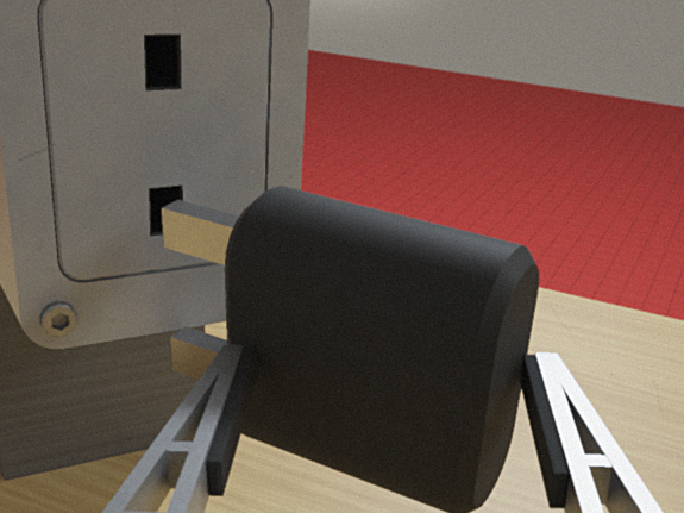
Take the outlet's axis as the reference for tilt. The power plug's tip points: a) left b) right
a
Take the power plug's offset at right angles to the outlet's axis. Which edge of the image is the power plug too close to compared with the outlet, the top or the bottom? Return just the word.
bottom
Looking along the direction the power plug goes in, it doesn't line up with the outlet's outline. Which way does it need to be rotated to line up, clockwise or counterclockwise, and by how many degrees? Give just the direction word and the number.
clockwise 4
